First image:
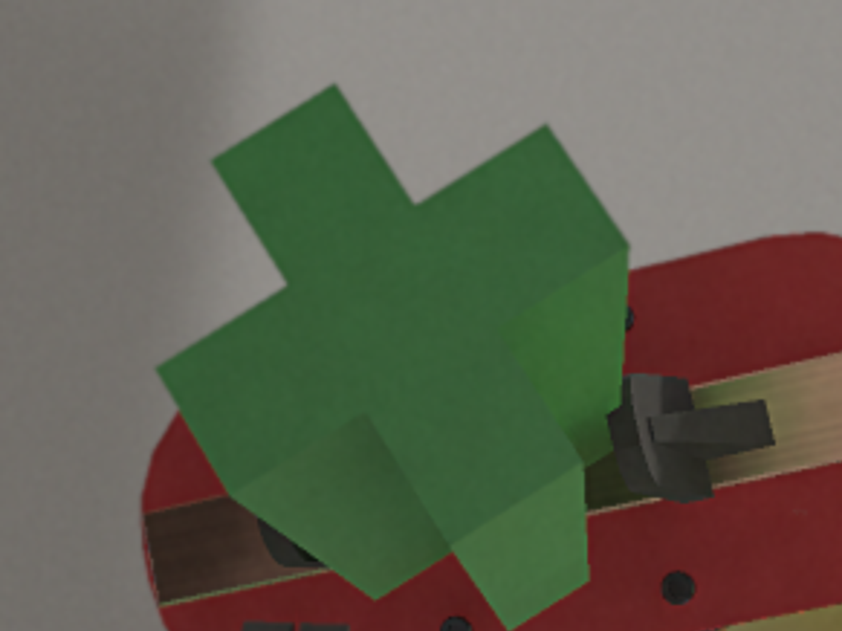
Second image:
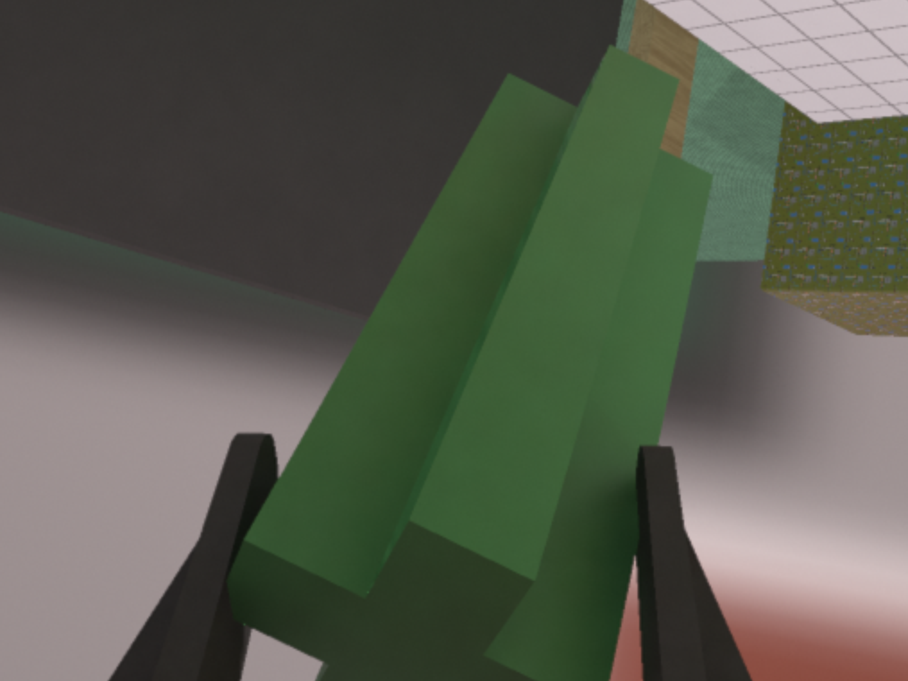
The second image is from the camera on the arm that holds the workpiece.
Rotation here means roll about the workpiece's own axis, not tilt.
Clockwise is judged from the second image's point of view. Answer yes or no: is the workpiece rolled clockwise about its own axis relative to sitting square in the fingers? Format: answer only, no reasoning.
yes
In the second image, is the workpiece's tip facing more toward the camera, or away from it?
away
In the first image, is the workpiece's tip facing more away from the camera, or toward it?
toward
